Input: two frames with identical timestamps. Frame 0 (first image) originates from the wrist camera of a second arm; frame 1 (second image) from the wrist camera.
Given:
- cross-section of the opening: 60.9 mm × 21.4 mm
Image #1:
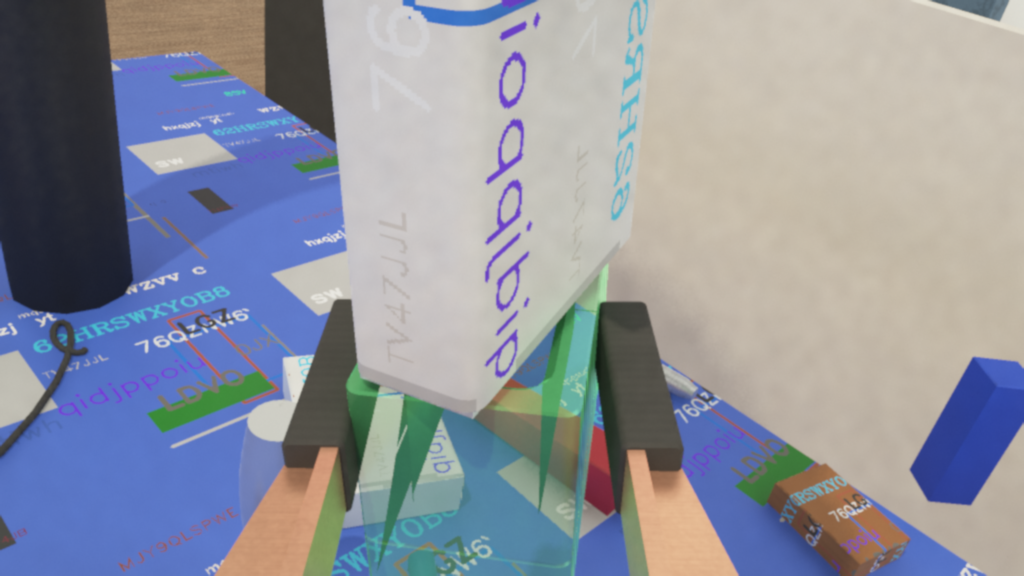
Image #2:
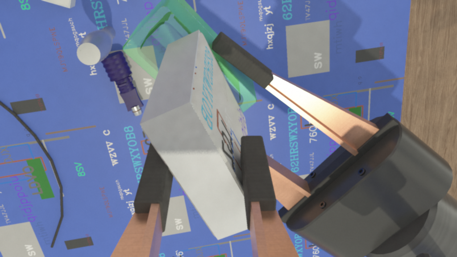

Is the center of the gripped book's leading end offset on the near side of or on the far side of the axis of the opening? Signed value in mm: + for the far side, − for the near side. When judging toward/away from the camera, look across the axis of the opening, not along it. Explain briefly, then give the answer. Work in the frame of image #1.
Image #1: leading end at (511, 298), opening at (504, 271)
Image #2: leading end at (208, 85), opening at (192, 75)
Let g be the gap along the axis, d the offset away from image #1's camera, and s the offset to the right in image #1
s ≈ 1.3 mm
In image #1 it looks -4.5 mm out along the axis: 0.86 g + 0.51 d = -4.5
In image #2 it looks 9.8 mm across the axis (right is positive): -0.9 d + 0.44 s = 9.8
Solving: g = 0.8 mm, d = -10.3 mm
=> -10.3
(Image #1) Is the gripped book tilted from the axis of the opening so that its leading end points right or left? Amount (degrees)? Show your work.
Leading end at (511, 298)
30 mm back along its center line: (516, 123)
If it were straight, that would be at (512, 122)
The difference has a component of 3.4 px right
At about 6.92 px/mm, that's 3.4 / 6.92 = 0.5 mm
Its back end leans asin(0.5 / 30) = 1° that way, so its leading end points left
=> 1 degree left
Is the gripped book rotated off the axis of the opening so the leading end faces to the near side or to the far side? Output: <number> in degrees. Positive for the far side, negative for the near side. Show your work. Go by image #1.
If it were straight, the gripped book would be seen about 58° from end-on
It's seen about 57° from end-on
Its back end leans 58 - 57 = 1° to the near side, so its leading end points to the far side
=> 1
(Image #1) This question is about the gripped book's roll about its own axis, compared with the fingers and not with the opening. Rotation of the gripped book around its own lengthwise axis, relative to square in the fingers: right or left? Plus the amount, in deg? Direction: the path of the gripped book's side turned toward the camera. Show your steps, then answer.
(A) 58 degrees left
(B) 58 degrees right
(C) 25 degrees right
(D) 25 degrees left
Across its leading end, its midline runs from (463, 284) to (562, 313)
Square in the fingers, that would run from (479, 275) to (547, 324)
So it's rolled about 25° right
=> C
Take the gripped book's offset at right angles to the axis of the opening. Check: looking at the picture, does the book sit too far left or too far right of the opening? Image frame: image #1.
Too far right
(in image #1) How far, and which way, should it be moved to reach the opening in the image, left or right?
1.3 mm left
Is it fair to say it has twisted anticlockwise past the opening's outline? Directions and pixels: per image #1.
No
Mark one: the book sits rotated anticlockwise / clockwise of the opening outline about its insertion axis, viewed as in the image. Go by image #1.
clockwise
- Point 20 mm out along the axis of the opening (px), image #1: (504, 164)
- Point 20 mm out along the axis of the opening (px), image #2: (189, 91)
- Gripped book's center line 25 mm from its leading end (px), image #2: (208, 105)
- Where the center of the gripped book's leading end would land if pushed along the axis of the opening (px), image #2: (208, 84)
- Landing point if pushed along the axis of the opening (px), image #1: (511, 302)
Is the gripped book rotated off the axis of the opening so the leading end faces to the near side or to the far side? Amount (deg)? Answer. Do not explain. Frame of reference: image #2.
1 degree to the far side
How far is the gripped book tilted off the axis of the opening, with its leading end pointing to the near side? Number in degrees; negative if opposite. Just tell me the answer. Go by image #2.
-1
